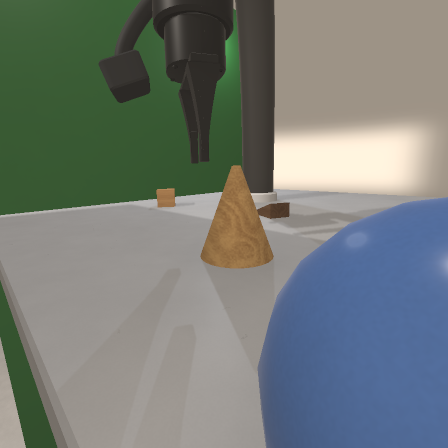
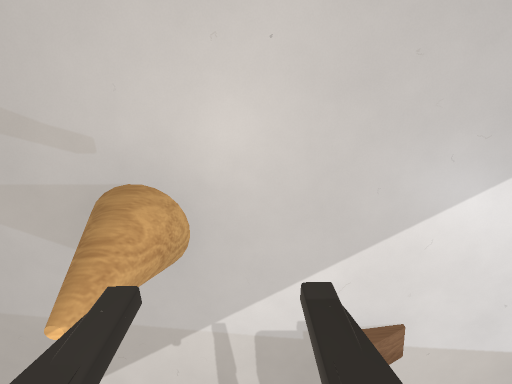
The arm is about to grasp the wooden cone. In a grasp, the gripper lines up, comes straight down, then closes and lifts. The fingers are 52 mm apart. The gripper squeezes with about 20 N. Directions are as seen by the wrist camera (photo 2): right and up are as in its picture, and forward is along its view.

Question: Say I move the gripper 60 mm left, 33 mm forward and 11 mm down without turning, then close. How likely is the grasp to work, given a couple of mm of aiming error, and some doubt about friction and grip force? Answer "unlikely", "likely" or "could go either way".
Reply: likely

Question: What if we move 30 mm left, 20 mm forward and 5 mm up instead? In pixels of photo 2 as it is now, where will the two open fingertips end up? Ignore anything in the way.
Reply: (91, 262) and (219, 259)

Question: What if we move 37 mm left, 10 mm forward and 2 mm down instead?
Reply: (53, 288) and (195, 285)

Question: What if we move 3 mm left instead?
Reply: (131, 294) and (290, 291)

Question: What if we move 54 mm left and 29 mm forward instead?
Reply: (50, 267) and (168, 264)
